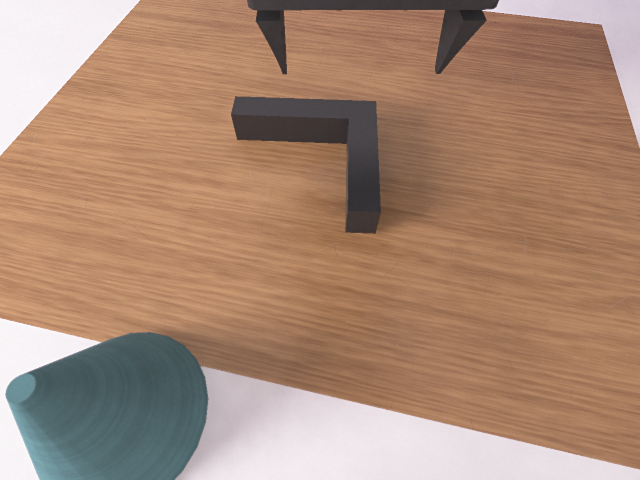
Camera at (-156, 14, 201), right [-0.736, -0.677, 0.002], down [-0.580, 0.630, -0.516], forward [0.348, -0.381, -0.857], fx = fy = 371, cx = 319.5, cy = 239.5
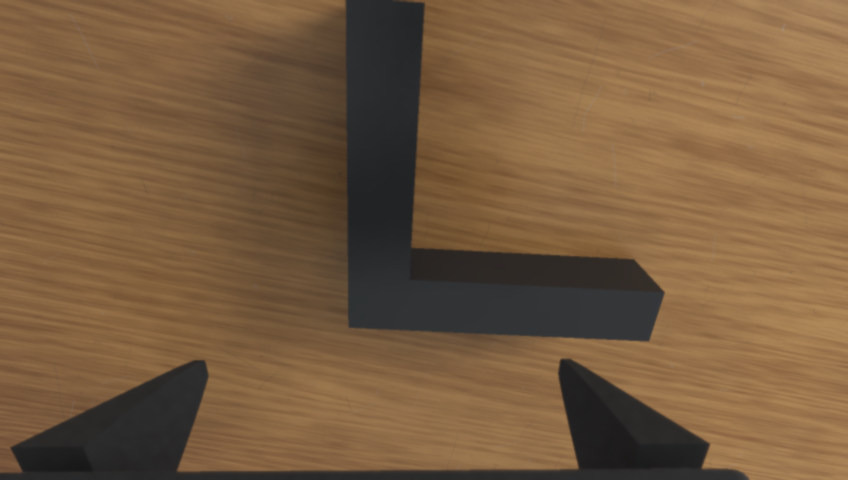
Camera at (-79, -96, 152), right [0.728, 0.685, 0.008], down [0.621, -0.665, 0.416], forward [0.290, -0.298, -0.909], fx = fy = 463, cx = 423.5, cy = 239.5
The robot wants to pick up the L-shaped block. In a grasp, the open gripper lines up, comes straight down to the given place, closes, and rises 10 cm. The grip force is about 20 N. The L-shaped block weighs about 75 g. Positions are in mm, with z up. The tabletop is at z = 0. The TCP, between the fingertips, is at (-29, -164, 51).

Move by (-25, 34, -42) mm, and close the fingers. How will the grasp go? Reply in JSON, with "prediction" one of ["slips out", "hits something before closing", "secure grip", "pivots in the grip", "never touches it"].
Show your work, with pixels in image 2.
Open fingertips: (253, 174) and (555, 174)
Their height above the table: 9 mm
Way in: clear.
The fingers overlap it by 15 mm from their tips.
Width at the pads: 20 mm
Once gripped, the pads press on it head-on.
Weight: about 75 g
Center of mass: (453, 233), 29 mm horizontally from the middle of where it's gripped
The pads can hold that.
Answer: {"prediction": "secure grip"}

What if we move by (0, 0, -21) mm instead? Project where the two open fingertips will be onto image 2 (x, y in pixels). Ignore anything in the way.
(235, 323) and (541, 322)

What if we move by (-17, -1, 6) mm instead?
(137, 350) and (518, 348)
